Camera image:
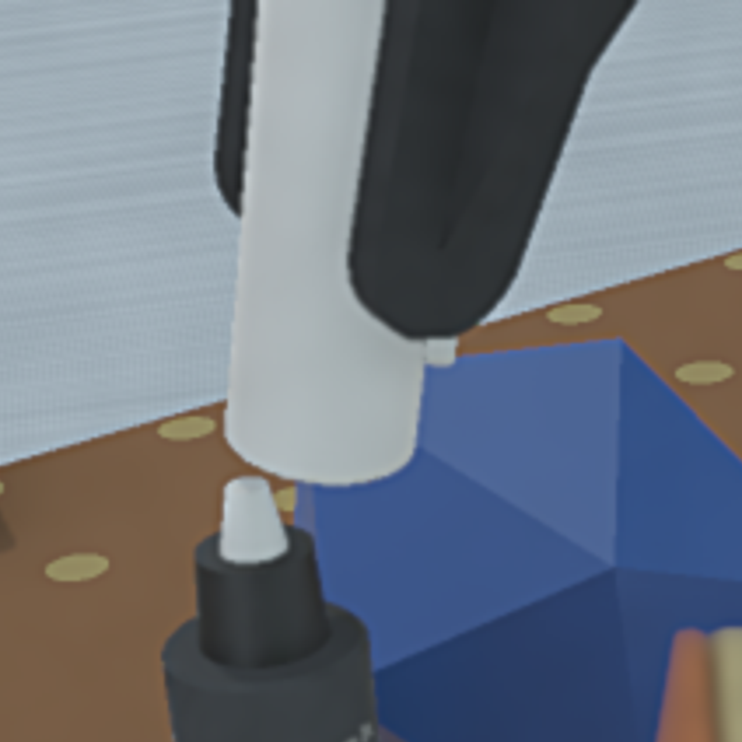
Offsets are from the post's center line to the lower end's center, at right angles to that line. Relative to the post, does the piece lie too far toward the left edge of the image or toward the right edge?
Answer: It lies too far toward the right edge.
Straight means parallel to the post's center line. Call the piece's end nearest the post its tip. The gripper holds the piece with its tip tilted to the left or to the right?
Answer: The tip is tilted to the left.
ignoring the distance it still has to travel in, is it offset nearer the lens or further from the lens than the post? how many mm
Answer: further from the lens, 4 mm
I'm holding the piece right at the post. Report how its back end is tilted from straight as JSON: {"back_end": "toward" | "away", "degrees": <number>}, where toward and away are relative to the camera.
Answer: {"back_end": "toward", "degrees": 6}
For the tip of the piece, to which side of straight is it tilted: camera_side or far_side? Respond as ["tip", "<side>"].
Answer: ["tip", "far_side"]
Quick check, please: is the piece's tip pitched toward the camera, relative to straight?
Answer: No
